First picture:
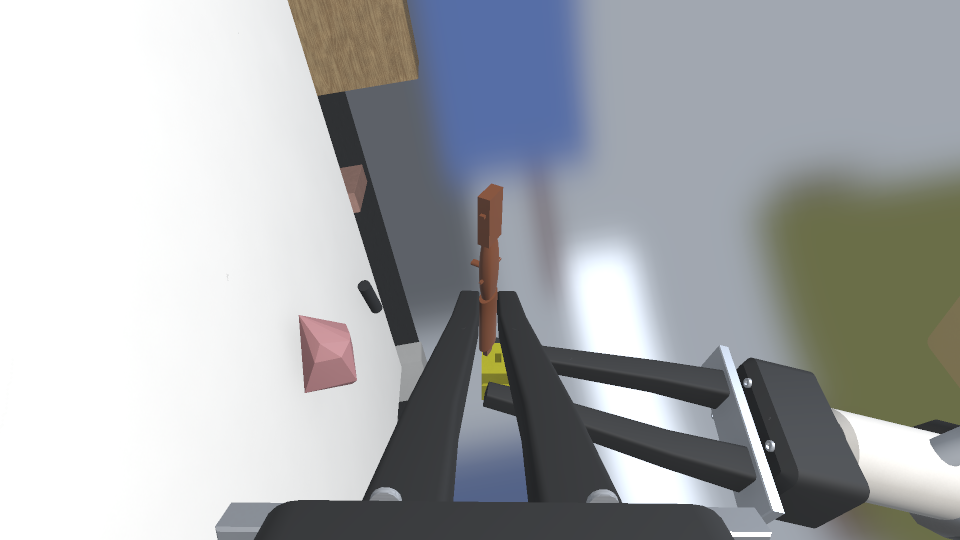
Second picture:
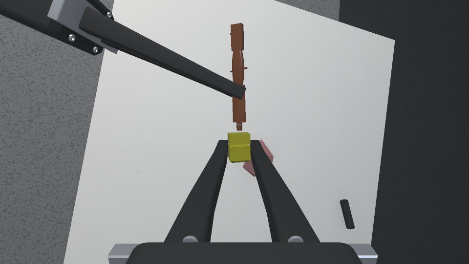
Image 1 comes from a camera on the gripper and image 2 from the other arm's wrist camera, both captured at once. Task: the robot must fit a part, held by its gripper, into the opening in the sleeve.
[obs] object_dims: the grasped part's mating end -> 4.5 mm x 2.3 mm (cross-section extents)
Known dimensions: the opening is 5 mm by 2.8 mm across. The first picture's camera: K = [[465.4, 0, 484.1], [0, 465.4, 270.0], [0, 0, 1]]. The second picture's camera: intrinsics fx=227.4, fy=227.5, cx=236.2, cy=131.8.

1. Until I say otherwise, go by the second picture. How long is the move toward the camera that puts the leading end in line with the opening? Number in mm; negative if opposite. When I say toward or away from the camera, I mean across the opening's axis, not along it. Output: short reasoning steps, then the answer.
The second picture: leading end at (239, 130), opening at (238, 133)
The first picture: leading end at (487, 352), opening at (498, 357)
Let g be the gap along the axis, d the offset away from the second picture's camera, and s the offset to the right in the second picture
s ≈ 0.9 mm
In the second picture it looks 2.5 mm out along the axis: 0.99 g + 0.12 d = 2.5
In the first picture it looks -5.2 mm across the axis (right is positive): -1.0 d + 0.08 s = -5.2
Solving: g = 1.9 mm, d = 5.3 mm
So: 5.3

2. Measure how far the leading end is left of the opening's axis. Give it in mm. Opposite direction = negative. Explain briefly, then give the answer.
Leading end at (239, 130), opening at (238, 133)
Gap along the axis ≈ 1.9 mm
Pushed straight in, it lands at (239, 132)
Its miss has a component of 1.0 px right
Scale that way ≈ 1.15 px/mm
Offset = 1.0 / 1.15 = 0.9 mm
So: -0.9

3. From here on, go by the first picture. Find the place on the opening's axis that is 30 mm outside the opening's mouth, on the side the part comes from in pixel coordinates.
(500, 314)

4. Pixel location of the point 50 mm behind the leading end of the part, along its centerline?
(488, 274)

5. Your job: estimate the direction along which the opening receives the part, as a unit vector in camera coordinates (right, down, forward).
[-0.01, 0.74, 0.67]

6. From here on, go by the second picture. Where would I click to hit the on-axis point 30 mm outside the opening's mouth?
(237, 98)

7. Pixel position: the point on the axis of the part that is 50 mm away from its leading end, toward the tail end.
(238, 72)

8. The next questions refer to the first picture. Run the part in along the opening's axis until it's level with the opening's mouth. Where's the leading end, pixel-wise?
(487, 354)

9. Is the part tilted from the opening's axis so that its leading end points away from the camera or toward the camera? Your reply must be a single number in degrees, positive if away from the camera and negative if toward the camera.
0
